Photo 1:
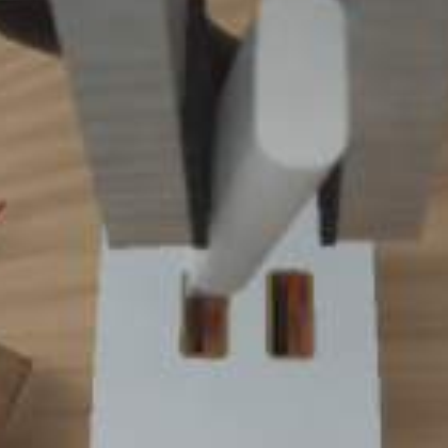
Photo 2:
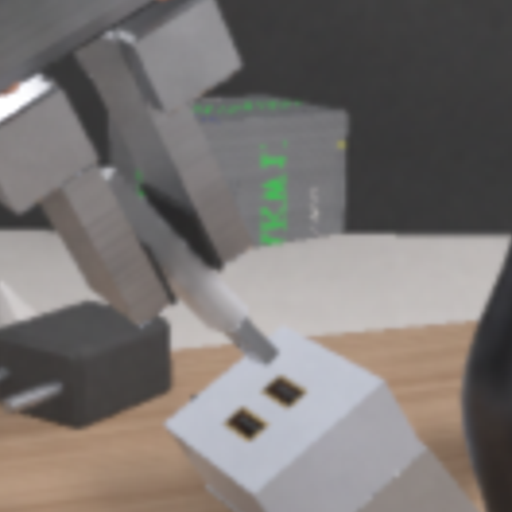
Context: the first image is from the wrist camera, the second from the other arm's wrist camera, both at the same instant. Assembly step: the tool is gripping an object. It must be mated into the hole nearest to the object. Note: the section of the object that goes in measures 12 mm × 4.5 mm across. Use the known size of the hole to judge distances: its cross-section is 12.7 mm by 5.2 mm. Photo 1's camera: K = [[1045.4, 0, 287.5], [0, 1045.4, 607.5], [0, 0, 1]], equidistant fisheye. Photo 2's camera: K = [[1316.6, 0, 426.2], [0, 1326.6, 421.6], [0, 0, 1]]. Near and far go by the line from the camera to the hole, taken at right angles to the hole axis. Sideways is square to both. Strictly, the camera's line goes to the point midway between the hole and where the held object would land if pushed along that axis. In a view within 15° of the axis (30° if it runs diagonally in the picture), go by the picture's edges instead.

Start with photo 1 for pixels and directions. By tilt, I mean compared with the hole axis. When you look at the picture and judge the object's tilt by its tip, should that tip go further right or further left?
The tip should go further right.
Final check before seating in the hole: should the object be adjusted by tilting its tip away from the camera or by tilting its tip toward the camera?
It should be adjusted by tilting its tip 13° toward the camera.
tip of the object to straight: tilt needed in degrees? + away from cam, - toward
-13°
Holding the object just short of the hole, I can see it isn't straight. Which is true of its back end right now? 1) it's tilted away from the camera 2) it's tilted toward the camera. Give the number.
2
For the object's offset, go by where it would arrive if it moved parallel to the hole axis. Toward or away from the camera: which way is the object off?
Away from the camera
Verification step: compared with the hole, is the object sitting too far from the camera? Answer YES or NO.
YES
